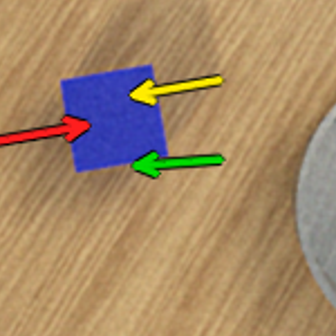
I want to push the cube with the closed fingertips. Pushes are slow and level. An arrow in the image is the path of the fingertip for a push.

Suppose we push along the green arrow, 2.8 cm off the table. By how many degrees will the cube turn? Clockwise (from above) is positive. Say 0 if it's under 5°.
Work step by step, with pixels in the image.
The push goes from [220, 159] to [137, 165].
In the image, it goes mostly left.
The center of mass is at [113, 120].
The push's line passes below the center of mass.
Pushing left, below the center of mass, turns it clockwise.
Answer: 35
